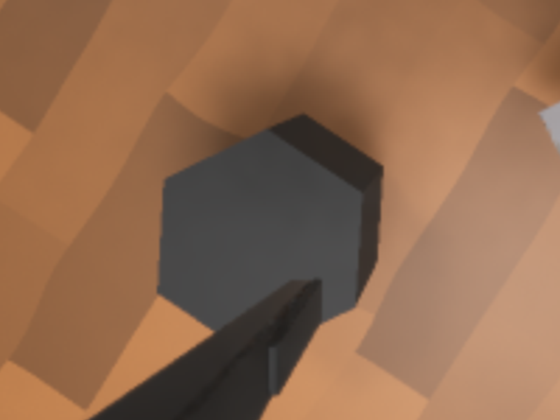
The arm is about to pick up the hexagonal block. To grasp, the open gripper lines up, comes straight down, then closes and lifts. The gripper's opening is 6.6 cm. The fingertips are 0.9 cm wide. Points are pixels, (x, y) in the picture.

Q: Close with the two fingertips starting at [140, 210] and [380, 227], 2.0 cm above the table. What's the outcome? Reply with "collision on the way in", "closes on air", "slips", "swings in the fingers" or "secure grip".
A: secure grip
